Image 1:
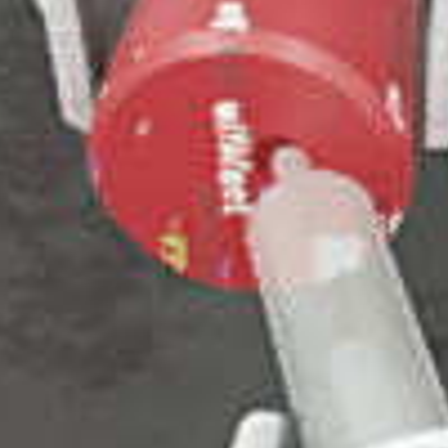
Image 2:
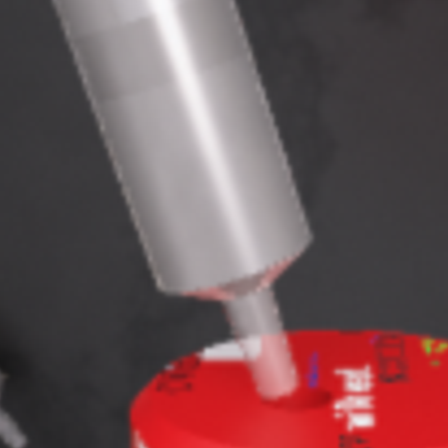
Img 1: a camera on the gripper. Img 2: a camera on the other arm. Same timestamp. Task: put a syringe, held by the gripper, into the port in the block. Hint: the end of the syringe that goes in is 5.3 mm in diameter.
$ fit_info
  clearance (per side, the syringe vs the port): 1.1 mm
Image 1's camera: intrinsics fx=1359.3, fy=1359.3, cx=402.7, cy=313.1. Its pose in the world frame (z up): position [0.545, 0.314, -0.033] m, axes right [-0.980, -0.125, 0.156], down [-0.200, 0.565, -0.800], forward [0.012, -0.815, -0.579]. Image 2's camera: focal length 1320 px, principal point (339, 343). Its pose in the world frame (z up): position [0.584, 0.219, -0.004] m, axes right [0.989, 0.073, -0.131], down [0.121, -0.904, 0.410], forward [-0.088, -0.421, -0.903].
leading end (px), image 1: (289, 159)
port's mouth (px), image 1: (278, 159)
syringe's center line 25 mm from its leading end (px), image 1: (328, 280)
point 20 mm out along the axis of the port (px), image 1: (257, 254)
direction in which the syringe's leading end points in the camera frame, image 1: [-0.25, -0.66, 0.71]
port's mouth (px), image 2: (296, 397)
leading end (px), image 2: (279, 389)
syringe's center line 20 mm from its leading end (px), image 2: (215, 205)
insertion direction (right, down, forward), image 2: [0.00, 0.95, 0.31]
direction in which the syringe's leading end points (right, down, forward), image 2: [0.30, 0.91, 0.29]
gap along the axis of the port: 1.3 mm
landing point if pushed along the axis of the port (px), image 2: (279, 400)
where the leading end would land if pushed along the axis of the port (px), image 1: (290, 154)
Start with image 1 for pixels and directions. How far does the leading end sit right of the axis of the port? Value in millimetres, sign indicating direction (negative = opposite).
1.5
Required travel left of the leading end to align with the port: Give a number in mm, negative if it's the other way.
1.5
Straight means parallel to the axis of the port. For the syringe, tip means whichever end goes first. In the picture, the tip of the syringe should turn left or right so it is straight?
right
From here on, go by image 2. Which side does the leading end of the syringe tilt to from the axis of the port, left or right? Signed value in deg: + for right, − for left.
17
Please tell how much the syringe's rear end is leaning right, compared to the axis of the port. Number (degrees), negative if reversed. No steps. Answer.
-17
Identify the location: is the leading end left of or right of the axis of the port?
left
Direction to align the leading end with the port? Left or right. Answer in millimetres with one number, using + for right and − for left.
1.8
